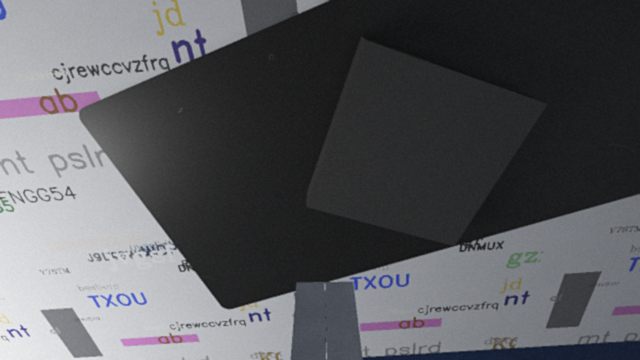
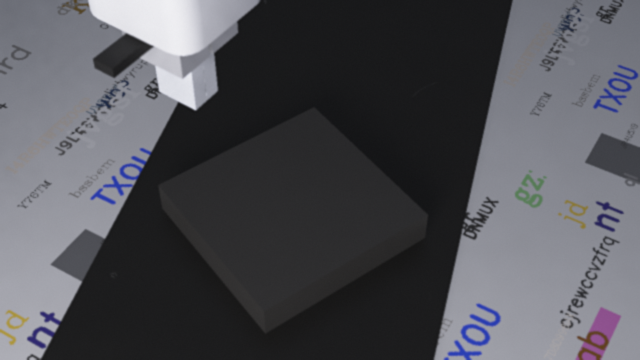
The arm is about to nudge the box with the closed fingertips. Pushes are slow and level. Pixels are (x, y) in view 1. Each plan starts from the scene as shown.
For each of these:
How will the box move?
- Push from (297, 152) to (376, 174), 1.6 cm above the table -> It slides, and turns counterclockwise by about 20° (seen from above).
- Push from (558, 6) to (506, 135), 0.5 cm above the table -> It slides, and turns clockwise by about 20° (seen from above).
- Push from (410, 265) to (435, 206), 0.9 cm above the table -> It slides, and turns counterclockwise by about 15° (seen from above).
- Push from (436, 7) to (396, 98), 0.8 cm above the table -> It slides, and turns counterclockwise by about 15° (seen from above).
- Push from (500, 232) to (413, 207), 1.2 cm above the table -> It slides, and turns clockwise by about 20° (seen from above).
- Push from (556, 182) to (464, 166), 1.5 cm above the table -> It slides along with almost no turn.
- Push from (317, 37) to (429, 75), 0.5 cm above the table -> It slides, and turns clockwise by about 30° (seen from above).
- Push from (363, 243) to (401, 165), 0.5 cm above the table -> It slides along with almost no turn.
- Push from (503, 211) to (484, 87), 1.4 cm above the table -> It slides, and turns counterclockwise by about 30° (seen from above).
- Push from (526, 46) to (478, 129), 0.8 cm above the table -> It slides, and turns clockwise by about 15° (seen from above).
